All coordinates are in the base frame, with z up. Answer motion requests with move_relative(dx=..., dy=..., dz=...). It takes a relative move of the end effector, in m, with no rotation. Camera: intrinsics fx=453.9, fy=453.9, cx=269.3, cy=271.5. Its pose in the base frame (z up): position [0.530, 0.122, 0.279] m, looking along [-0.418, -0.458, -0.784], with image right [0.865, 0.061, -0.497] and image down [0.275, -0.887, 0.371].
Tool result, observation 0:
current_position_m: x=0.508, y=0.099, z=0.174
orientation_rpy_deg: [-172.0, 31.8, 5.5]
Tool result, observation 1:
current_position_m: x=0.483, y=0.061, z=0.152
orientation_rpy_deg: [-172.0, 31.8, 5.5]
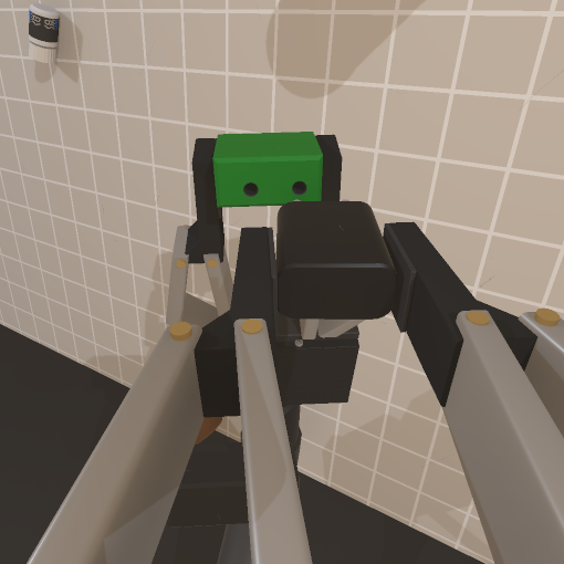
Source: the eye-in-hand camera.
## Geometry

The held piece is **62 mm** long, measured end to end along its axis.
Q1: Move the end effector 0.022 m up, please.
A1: move_relative(dx=0.000, dy=0.000, dz=0.022)

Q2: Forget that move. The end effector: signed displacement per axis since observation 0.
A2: x=-0.025, y=-0.038, z=-0.022

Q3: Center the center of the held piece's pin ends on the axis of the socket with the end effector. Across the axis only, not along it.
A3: move_relative(dx=-0.015, dy=0.005, dz=0.010)
